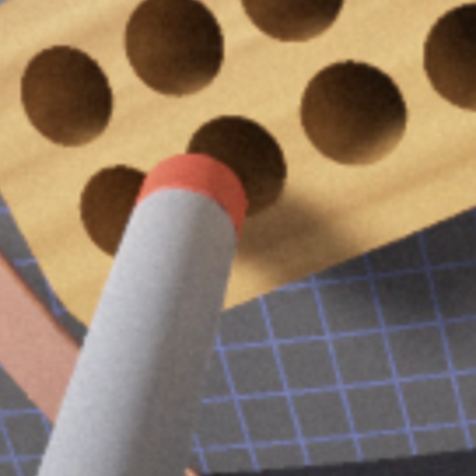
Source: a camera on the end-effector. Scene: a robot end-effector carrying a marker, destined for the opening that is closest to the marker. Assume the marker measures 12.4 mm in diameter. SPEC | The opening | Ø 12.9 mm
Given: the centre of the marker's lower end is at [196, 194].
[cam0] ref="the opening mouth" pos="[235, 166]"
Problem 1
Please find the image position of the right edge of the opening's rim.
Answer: [286, 168]
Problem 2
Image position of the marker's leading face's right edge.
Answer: [238, 193]
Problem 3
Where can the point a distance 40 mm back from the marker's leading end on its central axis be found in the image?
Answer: [129, 419]
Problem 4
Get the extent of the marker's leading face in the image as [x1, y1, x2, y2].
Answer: [153, 156, 238, 231]
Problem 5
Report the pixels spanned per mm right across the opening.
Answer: 7.9
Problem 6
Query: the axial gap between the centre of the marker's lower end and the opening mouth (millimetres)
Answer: 3.9 mm
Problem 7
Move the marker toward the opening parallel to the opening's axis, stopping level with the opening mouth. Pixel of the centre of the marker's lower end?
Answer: [205, 184]
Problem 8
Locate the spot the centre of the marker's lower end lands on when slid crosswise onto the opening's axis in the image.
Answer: [226, 176]
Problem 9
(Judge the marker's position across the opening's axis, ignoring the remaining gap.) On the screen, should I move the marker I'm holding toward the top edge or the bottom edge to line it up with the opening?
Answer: top
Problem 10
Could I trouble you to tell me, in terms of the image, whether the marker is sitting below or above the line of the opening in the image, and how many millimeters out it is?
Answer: Below, 2.5 mm
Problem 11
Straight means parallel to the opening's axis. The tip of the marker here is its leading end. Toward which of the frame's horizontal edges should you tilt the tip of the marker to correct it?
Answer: Toward the bottom edge
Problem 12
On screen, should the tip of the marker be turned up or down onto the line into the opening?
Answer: down
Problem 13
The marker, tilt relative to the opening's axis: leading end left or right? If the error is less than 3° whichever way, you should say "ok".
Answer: left
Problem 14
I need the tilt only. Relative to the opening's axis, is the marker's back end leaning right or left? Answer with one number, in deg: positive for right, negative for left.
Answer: +7
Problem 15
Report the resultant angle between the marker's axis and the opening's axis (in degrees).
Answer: 15°
